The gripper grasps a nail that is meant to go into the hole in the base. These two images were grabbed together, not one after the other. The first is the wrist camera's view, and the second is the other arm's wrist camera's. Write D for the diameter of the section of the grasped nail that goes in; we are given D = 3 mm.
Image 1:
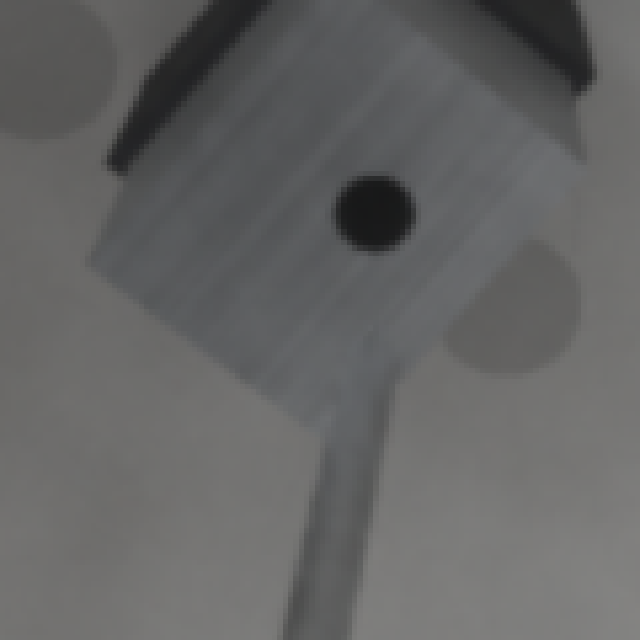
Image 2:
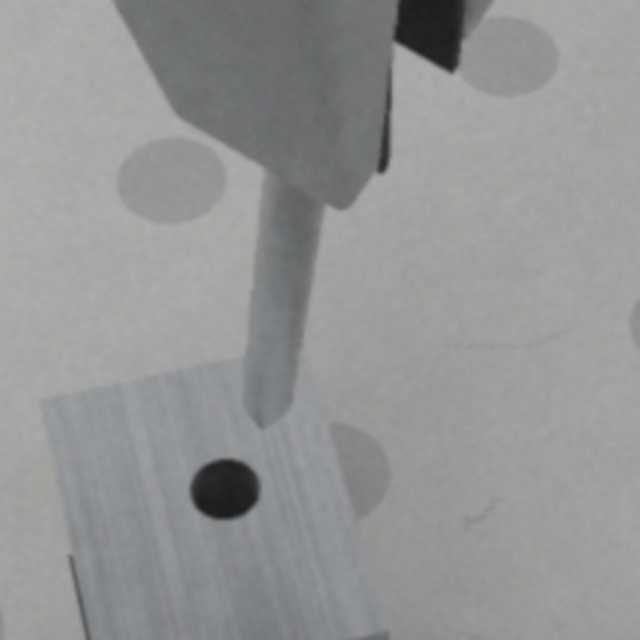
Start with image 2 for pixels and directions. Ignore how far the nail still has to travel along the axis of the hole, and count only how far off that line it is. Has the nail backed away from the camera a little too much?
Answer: No

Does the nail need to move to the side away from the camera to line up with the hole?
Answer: Yes

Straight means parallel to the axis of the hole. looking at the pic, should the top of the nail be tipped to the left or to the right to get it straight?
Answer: left

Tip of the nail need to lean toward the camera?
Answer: Yes

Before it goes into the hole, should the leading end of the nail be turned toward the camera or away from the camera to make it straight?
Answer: toward

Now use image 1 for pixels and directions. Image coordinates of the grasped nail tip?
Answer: (378, 326)

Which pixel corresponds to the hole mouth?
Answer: (375, 213)

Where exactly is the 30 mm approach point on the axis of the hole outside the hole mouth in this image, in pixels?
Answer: (359, 385)

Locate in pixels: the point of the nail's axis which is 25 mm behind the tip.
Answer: (325, 587)

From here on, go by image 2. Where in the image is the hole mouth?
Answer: (225, 489)

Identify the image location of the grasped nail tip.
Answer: (263, 426)

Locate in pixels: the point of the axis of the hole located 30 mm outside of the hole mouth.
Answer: (183, 191)

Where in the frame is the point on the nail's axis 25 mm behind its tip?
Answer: (290, 224)

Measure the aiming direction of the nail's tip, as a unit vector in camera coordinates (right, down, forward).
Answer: [-0.10, 0.31, 0.95]

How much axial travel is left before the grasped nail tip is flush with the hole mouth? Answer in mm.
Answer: 10.3 mm

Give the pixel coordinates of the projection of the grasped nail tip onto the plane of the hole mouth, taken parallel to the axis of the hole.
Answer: (271, 511)

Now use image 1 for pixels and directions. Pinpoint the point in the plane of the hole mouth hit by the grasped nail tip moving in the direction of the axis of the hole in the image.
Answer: (382, 271)

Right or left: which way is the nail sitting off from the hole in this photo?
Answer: right

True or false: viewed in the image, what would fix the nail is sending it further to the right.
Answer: False
